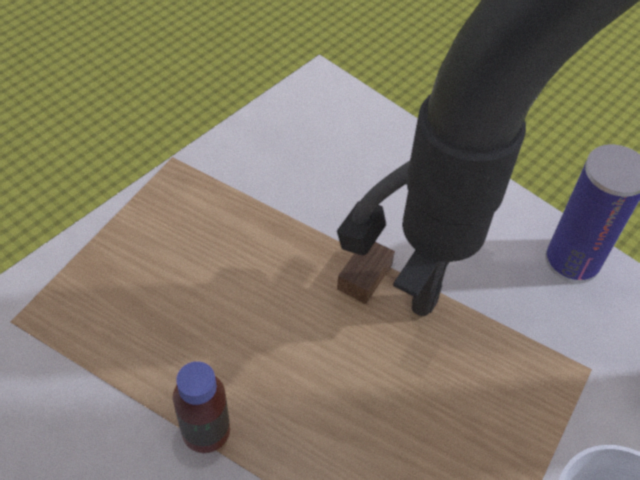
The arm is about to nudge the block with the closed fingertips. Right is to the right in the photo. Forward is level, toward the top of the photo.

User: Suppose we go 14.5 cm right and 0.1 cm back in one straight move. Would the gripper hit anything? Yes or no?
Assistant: Yes
